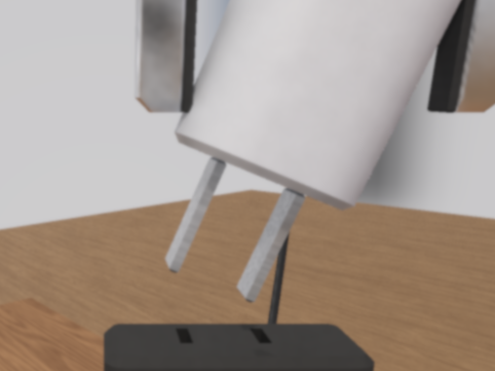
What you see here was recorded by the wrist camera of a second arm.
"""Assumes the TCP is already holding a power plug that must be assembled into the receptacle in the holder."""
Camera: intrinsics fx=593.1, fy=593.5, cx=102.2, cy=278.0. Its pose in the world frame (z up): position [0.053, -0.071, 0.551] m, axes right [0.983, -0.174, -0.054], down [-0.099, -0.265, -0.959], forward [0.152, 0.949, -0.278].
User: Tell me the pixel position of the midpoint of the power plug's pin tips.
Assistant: (207, 281)

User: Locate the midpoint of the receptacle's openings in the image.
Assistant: (222, 335)

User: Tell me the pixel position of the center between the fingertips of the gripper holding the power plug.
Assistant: (313, 111)

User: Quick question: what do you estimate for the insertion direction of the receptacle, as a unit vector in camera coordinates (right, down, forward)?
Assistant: [0.00, 0.96, 0.27]

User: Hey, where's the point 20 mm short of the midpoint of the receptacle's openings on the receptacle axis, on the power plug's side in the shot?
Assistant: (229, 216)

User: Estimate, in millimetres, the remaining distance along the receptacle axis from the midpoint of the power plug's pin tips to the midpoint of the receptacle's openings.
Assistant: 10.0 mm

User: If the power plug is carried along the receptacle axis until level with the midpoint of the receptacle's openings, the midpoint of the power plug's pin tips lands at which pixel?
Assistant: (204, 341)

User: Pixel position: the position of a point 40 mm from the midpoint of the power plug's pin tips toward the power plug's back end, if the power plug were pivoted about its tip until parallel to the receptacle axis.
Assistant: (221, 4)

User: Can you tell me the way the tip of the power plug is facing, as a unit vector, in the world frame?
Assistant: [-0.42, 0.07, -0.91]

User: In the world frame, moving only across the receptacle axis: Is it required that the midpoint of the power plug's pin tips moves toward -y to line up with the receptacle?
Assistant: No

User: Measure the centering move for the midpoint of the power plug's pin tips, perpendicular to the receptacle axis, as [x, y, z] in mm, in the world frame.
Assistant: [3.8, 2.0, -0.2]

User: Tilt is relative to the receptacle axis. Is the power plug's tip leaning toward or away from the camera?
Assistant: It's leaning toward the camera.

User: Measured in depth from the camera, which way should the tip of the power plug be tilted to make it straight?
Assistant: Away from the camera

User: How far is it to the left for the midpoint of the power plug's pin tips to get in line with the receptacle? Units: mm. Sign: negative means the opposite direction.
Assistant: -2.8

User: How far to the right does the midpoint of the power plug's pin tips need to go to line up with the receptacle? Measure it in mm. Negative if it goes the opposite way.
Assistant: 2.8

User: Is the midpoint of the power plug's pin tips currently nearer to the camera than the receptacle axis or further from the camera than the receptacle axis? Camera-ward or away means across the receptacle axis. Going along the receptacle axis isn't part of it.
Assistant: Nearer

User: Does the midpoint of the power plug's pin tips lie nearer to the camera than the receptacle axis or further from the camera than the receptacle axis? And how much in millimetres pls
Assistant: Nearer, 3.2 mm

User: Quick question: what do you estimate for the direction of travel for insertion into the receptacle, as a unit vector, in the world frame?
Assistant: [-0.05, 0.00, -1.00]

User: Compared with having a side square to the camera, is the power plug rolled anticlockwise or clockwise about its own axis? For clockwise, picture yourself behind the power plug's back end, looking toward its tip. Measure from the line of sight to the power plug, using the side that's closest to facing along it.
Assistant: Anticlockwise

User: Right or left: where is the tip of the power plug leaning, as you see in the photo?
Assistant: left

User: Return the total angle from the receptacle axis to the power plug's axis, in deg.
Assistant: 22 deg
